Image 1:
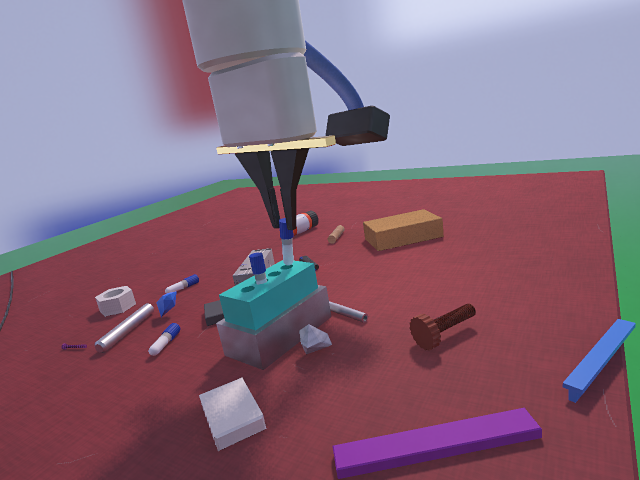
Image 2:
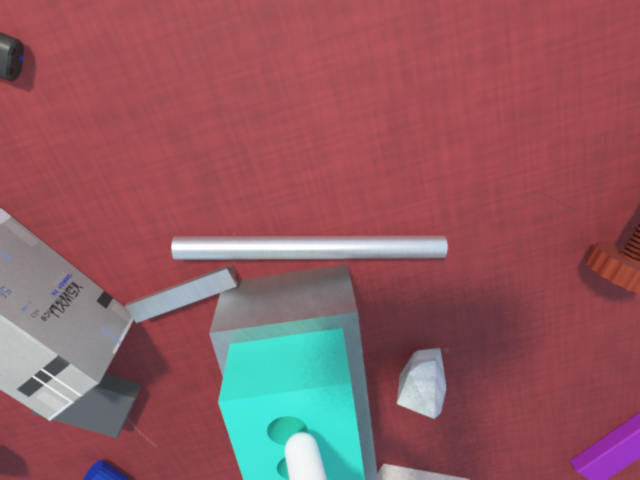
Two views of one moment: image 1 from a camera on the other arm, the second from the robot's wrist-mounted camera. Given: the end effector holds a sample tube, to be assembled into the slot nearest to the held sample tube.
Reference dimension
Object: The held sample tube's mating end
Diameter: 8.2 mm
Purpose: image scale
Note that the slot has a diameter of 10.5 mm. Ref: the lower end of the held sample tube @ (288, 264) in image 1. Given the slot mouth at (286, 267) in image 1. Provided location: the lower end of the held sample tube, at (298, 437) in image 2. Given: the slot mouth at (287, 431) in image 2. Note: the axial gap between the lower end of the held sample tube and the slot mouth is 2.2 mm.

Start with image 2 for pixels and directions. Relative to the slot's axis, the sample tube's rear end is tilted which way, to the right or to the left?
Right

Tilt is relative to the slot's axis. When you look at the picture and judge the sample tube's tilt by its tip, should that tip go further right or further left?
The tip should go further right.

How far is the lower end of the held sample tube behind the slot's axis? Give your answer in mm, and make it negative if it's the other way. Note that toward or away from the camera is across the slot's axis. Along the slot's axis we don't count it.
-0.3

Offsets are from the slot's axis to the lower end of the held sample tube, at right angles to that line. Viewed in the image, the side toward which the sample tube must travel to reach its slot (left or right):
Left

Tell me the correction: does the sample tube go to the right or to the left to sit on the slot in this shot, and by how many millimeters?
To the left, 2.9 millimeters
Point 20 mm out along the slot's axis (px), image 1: (282, 243)
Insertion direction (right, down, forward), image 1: [0.16, 0.94, 0.30]
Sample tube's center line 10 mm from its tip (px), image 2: (306, 471)
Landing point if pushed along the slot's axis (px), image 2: (298, 429)
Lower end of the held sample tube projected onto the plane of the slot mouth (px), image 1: (289, 267)
